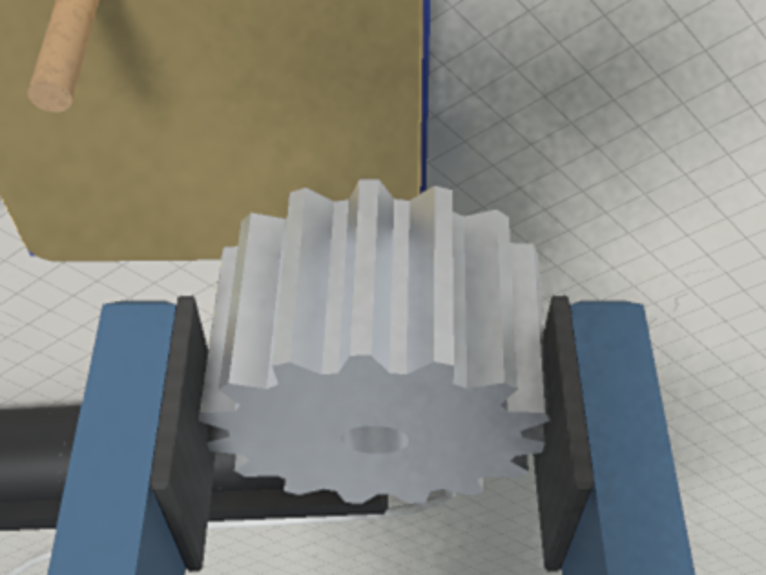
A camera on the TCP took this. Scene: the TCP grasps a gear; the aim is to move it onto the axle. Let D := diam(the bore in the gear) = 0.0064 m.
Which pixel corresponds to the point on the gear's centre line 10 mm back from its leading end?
(377, 363)
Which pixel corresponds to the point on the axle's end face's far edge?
(50, 111)
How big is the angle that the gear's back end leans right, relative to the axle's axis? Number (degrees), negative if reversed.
-1
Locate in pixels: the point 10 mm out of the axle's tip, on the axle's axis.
(32, 157)
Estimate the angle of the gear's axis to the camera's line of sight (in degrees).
57
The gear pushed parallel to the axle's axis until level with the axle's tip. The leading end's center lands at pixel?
(381, 89)
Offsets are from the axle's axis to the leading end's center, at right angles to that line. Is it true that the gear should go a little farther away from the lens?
Yes
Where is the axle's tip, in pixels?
(50, 97)
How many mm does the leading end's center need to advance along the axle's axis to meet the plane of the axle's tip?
28.2 mm
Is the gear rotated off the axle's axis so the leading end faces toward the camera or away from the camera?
toward
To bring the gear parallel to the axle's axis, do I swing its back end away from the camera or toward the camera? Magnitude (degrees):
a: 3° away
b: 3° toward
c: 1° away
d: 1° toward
b
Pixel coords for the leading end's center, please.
(380, 278)
